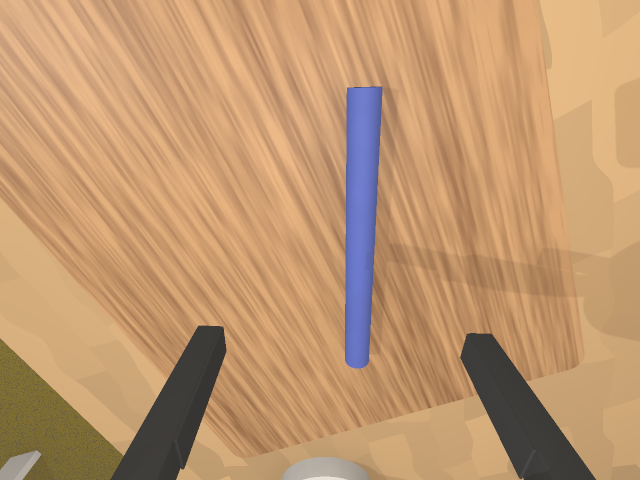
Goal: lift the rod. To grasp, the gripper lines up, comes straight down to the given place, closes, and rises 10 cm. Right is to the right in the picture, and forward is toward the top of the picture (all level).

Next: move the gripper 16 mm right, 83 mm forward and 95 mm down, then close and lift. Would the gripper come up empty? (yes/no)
no

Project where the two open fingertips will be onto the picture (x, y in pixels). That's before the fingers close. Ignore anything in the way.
(285, 83) and (453, 88)

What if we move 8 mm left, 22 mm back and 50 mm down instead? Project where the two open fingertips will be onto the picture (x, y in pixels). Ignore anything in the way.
(240, 304) and (404, 308)

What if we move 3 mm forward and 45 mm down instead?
(249, 268) and (428, 273)

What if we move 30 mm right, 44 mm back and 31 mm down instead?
(312, 363) and (483, 368)

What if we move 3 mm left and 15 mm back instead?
(221, 368) and (447, 374)

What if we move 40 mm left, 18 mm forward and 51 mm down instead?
(165, 234) and (345, 239)

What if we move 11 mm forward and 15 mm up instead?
(207, 346) and (488, 354)

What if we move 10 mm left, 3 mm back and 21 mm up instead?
(174, 395) and (454, 402)
